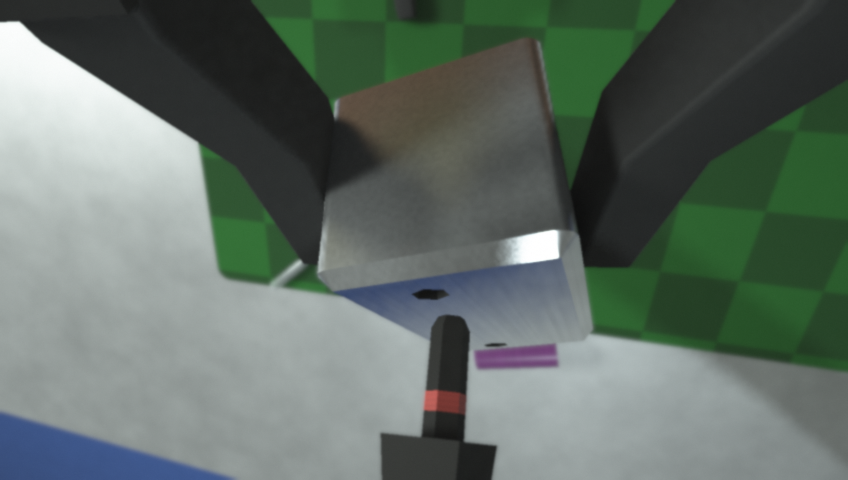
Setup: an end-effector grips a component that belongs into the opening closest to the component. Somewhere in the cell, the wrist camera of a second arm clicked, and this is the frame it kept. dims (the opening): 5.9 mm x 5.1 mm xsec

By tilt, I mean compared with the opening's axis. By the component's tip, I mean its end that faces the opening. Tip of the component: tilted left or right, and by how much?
Right by 7°

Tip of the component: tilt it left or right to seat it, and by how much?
Left by 7°

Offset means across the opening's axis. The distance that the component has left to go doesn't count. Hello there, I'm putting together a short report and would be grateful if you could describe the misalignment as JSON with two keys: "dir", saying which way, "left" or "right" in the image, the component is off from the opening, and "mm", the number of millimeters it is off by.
{"dir": "right", "mm": 3}

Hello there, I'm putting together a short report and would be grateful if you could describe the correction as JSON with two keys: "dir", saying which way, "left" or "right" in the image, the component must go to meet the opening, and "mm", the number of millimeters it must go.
{"dir": "left", "mm": 3}

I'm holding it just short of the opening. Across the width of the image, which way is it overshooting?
To the right.

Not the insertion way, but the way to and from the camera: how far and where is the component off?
2 mm too close to the camera

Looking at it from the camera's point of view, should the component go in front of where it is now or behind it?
behind
